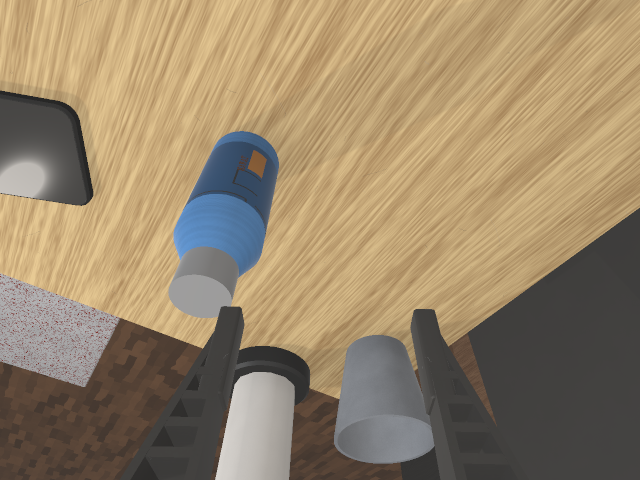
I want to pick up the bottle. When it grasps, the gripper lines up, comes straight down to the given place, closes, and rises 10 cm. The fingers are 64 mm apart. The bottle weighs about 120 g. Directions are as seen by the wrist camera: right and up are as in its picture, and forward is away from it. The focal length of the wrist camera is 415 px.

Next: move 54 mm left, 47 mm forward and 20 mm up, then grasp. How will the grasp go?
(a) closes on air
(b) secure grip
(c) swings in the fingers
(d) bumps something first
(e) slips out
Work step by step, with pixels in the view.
Open fingertips: [150, 258] and [279, 260]
Their height above the table: 99 mm
Way in: clear.
The fingers overlap it by 26 mm from their tips.
Width at the pads: 32 mm
Once gripped, the pads press on it about 25° from head-on.
Weight: about 120 g
Center of mass: [230, 207], 0 mm horizontally from the middle of where it's gripped
The pads can hold that.
Answer: b
